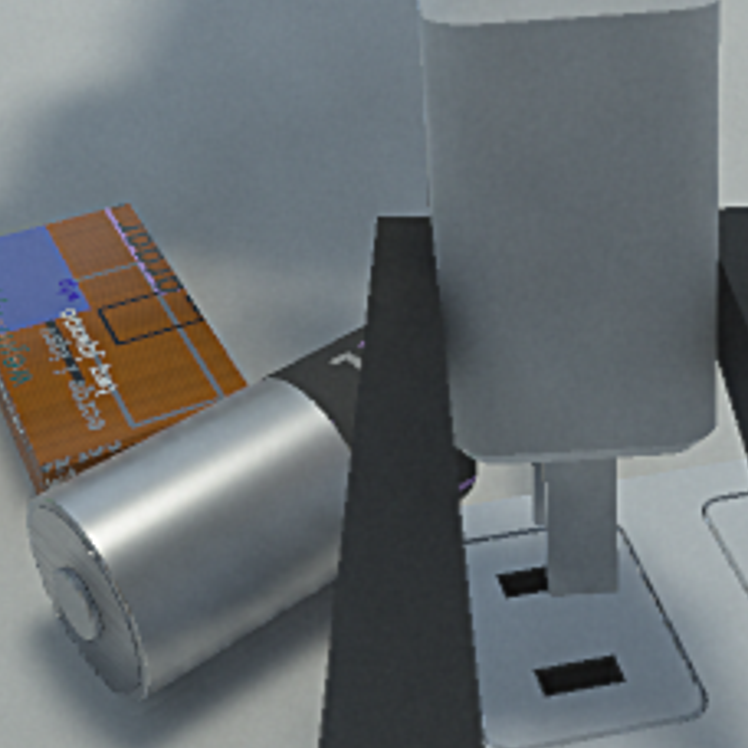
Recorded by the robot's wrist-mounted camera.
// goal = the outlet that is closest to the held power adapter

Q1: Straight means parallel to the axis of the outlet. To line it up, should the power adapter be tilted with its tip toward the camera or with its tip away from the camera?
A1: Tilt it 13.1° with its tip away from the camera.
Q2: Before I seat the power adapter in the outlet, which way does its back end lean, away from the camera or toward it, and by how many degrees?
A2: Away from the camera, by 13.1 degrees.
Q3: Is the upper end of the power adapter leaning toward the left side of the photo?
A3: Yes
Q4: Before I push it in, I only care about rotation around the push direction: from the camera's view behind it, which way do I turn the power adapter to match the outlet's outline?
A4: Counterclockwise
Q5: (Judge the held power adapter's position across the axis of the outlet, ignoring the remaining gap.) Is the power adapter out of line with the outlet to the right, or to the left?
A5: right
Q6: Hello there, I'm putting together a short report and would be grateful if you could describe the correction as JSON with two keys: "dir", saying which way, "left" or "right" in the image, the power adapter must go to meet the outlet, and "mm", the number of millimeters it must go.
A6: {"dir": "left", "mm": 1}
